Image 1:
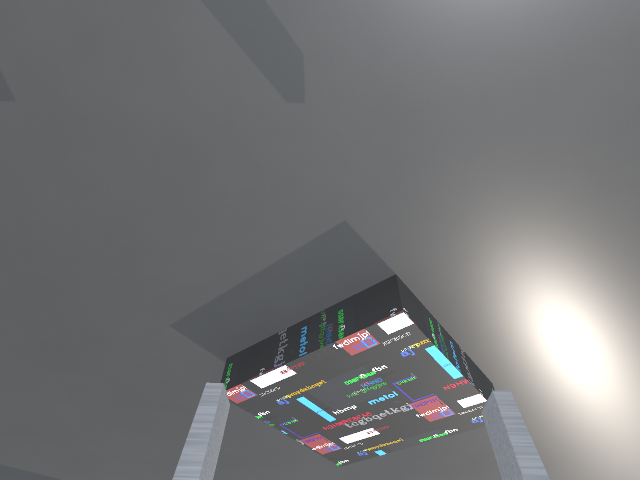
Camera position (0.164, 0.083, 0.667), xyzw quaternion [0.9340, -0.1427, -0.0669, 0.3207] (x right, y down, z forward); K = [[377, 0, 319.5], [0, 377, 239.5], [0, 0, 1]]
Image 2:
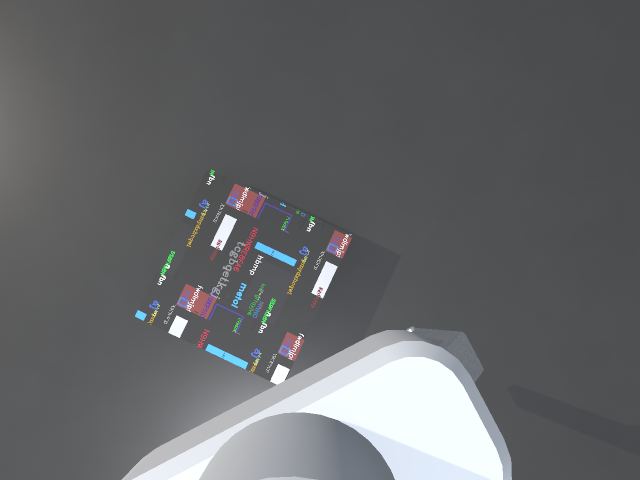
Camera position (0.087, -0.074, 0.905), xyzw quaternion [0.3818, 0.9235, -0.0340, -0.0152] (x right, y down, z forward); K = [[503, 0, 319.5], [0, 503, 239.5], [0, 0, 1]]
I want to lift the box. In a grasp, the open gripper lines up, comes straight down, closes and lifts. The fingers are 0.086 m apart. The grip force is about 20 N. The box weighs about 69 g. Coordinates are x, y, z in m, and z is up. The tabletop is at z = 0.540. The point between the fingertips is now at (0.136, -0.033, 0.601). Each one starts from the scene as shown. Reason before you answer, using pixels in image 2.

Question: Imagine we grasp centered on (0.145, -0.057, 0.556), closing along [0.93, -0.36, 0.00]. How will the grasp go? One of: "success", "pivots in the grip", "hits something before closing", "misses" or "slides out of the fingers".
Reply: Open fingertips: (218, 380) and (334, 329)
Their height above the table: 0.016 m
Way in: clear.
The fingers overlap it by 0.006 m from their tips.
They meet a corner or a slope.
That's too steep for friction to hold.
Answer: slides out of the fingers

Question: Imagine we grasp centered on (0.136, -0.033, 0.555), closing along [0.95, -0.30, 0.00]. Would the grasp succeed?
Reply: Open fingertips: (254, 400) and (366, 341)
Their height above the table: 0.015 m
Way in: clear.
The fingers overlap it by 0.008 m from their tips.
They meet a corner or a slope.
That's too steep for friction to hold.
Answer: No
